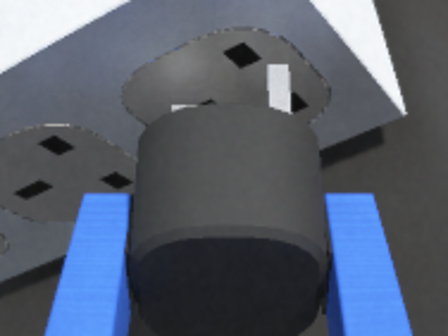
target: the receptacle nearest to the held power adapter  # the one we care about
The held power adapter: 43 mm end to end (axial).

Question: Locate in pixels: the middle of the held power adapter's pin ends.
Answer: (228, 109)

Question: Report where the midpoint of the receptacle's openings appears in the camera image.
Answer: (229, 98)

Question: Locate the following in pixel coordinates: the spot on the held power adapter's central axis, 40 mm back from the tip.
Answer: (228, 282)

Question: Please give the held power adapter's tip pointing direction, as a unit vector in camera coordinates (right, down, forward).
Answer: [0.00, -0.85, 0.53]

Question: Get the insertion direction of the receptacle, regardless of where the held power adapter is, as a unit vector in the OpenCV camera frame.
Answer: [-0.14, -0.89, 0.44]

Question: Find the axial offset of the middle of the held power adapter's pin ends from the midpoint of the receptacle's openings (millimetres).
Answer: 5 mm

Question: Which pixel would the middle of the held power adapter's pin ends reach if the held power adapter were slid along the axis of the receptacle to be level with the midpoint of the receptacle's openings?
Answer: (225, 90)

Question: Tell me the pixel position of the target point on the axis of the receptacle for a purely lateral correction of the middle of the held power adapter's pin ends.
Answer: (232, 117)

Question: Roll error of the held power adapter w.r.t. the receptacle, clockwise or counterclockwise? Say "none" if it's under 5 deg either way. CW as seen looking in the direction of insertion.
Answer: Clockwise

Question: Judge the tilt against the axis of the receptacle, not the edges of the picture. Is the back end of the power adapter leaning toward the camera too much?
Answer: Yes

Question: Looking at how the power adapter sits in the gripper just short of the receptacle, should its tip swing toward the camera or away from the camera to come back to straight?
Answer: Its tip should swing 7° toward the camera.

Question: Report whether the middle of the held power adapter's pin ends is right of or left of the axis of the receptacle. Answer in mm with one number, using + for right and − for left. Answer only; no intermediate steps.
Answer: -1

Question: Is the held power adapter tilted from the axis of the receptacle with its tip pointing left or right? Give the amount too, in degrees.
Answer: Right, 7 deg

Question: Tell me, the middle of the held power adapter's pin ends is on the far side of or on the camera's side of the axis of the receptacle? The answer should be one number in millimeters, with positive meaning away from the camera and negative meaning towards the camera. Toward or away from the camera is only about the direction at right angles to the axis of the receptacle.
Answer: -3
